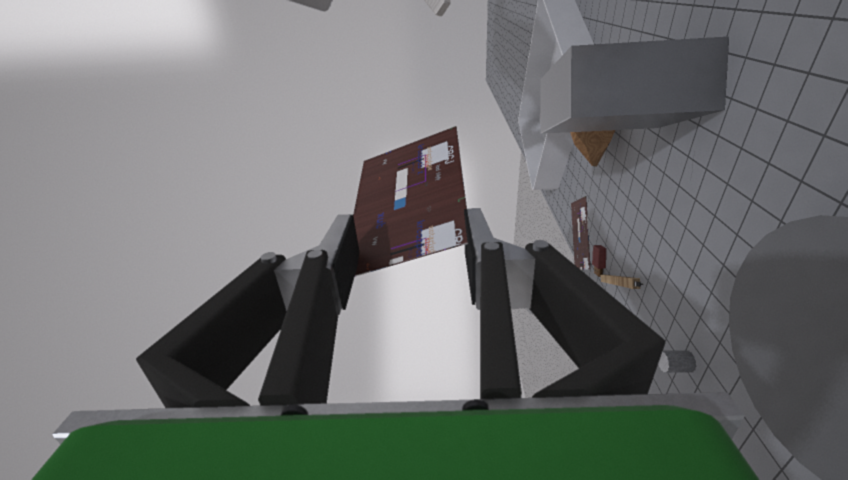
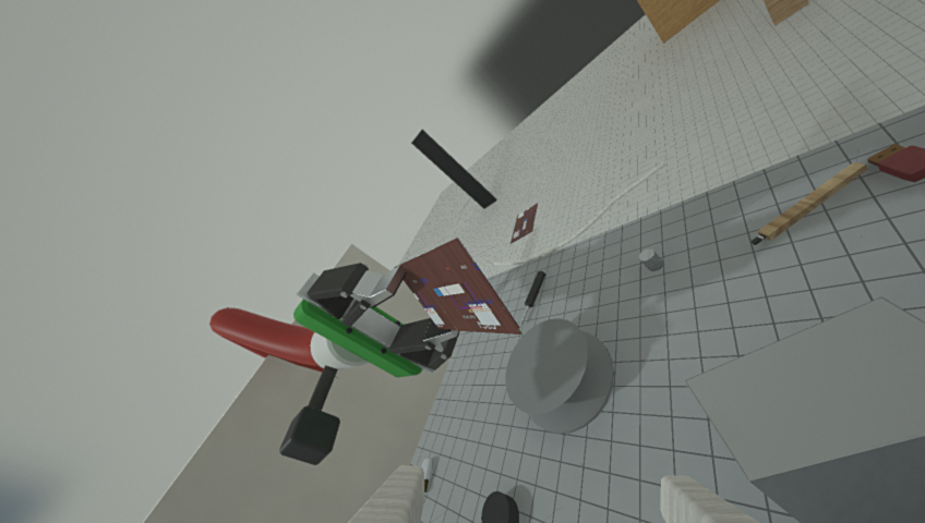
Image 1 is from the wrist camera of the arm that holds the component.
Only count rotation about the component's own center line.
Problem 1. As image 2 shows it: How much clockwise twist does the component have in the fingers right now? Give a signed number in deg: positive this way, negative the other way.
19

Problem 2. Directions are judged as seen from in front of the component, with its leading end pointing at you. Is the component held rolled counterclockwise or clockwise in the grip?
clockwise

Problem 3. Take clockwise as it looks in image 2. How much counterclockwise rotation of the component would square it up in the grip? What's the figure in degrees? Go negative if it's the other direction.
19

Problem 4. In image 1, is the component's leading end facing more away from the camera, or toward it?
away

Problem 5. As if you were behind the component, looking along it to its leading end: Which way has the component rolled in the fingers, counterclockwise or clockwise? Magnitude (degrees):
counterclockwise, 19°
